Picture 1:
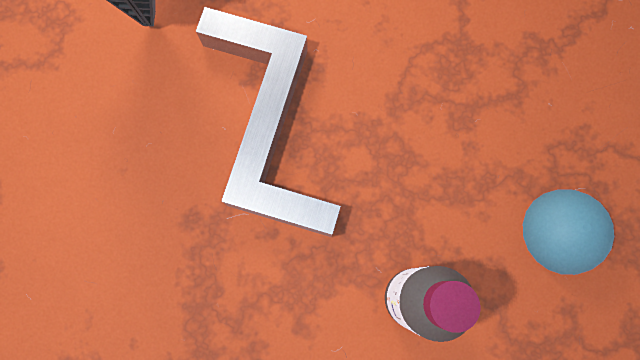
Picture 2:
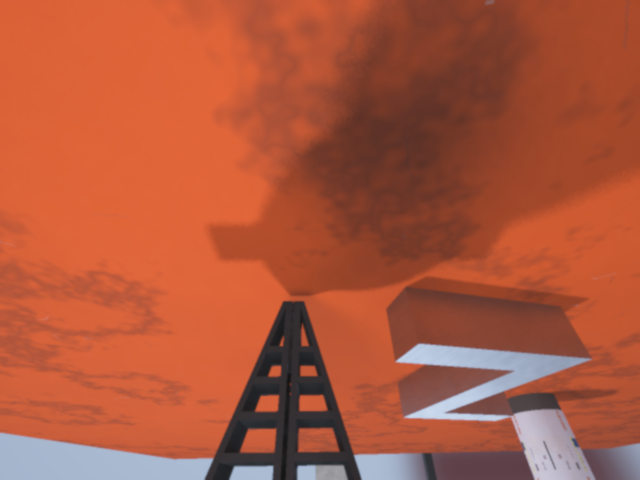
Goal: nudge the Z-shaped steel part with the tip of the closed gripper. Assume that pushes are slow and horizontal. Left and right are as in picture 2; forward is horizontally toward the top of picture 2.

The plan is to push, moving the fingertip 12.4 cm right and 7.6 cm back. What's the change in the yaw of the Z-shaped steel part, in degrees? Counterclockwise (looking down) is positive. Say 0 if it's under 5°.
-14

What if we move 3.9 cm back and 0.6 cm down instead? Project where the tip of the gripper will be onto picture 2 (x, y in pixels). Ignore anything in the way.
[299, 331]

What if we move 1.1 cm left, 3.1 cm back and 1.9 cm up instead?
[275, 372]

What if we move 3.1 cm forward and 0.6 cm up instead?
[288, 283]
